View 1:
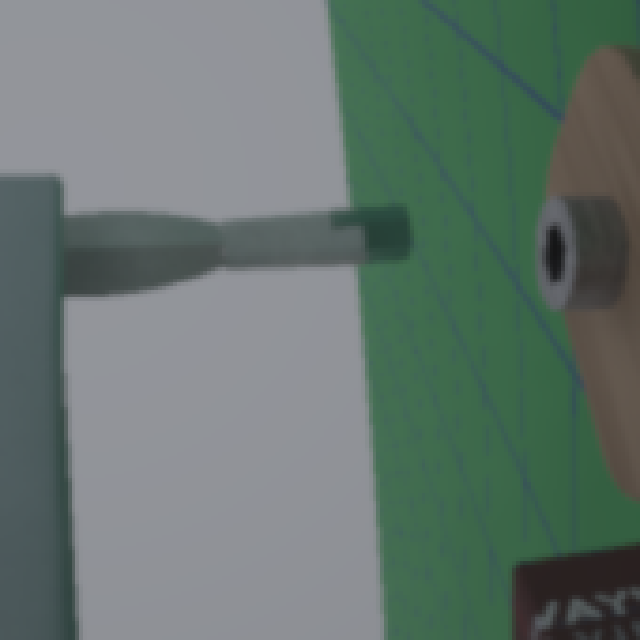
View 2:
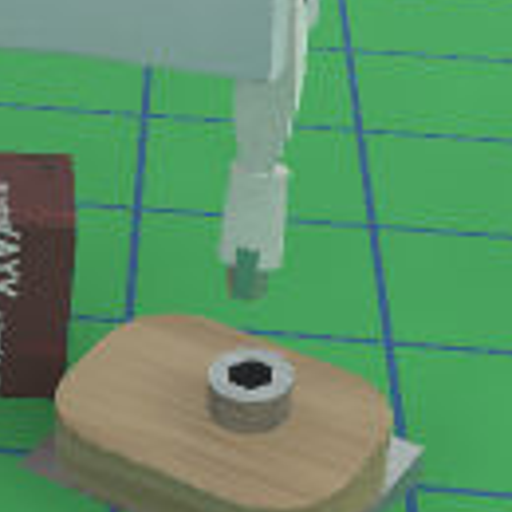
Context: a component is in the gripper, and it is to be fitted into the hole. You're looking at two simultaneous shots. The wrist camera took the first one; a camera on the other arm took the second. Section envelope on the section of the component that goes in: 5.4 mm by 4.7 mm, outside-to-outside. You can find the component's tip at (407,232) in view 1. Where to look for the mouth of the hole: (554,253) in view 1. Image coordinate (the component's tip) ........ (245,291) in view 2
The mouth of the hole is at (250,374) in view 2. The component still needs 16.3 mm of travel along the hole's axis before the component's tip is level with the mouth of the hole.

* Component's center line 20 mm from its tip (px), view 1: (205,246)
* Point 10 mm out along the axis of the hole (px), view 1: (462,255)
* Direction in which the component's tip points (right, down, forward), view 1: [0.99, -0.07, -0.09]
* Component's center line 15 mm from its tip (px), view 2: (257,190)
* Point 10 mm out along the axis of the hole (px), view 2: (253,316)
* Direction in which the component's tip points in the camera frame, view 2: [0.02, 0.76, 0.65]
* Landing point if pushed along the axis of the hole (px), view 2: (242,387)
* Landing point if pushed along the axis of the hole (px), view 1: (561,230)

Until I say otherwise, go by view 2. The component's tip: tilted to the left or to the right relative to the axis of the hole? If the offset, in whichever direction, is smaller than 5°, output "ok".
ok

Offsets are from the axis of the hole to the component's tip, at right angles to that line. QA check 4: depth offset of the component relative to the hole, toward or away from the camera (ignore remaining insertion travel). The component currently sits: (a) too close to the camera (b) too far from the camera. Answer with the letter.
a

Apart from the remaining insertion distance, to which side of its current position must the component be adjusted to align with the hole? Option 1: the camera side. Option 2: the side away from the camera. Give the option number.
2

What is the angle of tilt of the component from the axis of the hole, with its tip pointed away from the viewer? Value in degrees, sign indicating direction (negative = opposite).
-5

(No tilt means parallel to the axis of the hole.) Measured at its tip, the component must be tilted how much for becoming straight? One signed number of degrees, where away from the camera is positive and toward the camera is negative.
+5°

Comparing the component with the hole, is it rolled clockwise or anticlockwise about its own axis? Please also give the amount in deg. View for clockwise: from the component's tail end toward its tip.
Anticlockwise, 19°

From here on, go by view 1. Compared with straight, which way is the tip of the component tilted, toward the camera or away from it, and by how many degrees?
Toward the camera, 5°
